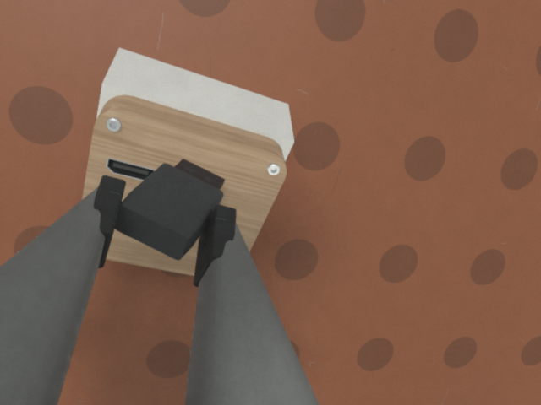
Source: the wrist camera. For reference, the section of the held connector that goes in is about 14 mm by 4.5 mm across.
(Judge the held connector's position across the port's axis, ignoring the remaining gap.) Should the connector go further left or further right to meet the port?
left
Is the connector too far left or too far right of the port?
right
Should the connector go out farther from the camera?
Yes
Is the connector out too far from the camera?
No
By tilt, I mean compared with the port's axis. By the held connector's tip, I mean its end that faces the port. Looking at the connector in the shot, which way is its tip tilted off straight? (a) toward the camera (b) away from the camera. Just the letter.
b
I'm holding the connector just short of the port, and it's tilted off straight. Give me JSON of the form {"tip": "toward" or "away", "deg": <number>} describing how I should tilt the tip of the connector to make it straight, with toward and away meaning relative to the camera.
{"tip": "toward", "deg": 2.4}
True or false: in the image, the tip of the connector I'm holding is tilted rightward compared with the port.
True
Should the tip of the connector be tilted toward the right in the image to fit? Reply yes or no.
no
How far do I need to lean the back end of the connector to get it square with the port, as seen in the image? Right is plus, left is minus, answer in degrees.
20.7°
